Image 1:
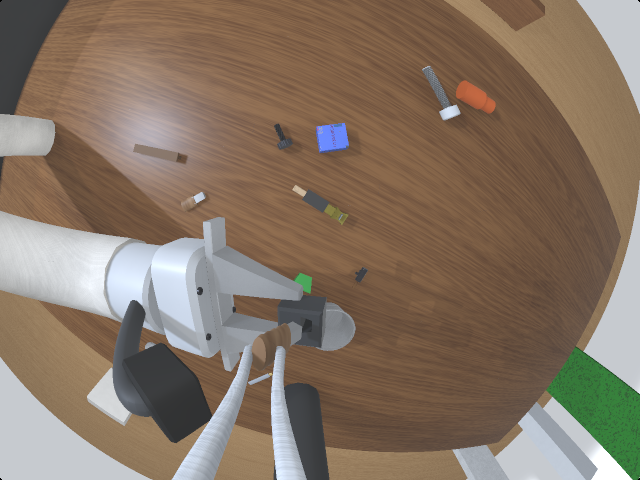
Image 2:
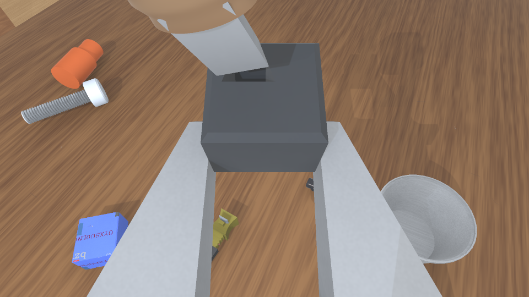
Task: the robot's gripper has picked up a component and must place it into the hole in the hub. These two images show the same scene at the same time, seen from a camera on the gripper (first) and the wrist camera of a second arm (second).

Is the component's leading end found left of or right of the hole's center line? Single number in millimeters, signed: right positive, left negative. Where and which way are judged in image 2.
-1

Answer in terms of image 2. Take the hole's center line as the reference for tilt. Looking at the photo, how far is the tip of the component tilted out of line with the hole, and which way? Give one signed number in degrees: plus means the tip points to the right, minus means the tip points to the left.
18°

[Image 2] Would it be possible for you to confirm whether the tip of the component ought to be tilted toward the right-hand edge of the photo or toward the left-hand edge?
It ought to be tilted toward the left-hand edge.

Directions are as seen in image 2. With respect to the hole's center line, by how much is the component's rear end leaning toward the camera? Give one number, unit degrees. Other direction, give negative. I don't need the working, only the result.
11

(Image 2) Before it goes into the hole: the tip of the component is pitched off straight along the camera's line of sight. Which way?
Away from the lens

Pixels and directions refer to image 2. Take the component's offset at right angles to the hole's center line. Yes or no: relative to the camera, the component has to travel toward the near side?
No

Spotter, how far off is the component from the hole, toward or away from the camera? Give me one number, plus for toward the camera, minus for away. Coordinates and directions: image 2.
+3 mm
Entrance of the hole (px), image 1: [306, 325]
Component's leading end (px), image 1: [297, 331]
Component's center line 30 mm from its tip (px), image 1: [268, 348]
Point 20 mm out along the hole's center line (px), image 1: [298, 347]
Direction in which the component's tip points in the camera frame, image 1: [0.32, 0.08, 0.94]
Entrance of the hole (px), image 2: [248, 69]
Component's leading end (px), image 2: [242, 58]
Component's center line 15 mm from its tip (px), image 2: [203, 8]
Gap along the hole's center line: 8 mm
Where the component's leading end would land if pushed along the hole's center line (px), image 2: [244, 82]
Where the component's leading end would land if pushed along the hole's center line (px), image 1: [300, 323]

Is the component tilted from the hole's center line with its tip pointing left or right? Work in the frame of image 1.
Right

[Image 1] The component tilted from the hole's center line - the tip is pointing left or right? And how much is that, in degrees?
Right, 16°

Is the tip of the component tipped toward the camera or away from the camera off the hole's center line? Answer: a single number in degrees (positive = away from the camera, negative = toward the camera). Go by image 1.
14

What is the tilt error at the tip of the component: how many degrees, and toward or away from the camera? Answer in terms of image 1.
14° away from the camera
